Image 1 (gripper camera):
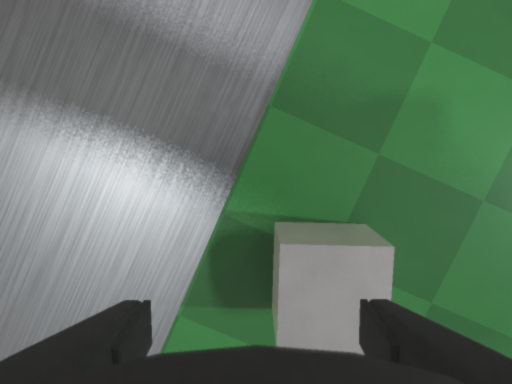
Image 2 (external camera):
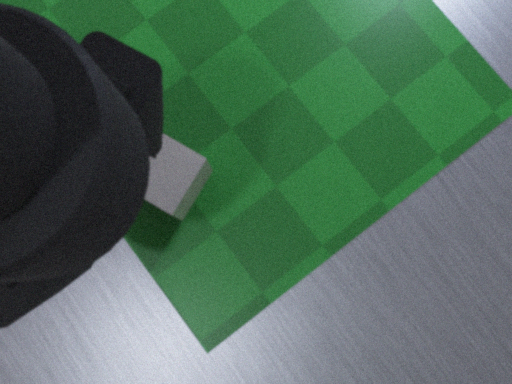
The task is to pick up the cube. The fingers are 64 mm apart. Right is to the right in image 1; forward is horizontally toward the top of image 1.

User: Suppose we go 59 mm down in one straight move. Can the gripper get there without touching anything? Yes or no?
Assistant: No
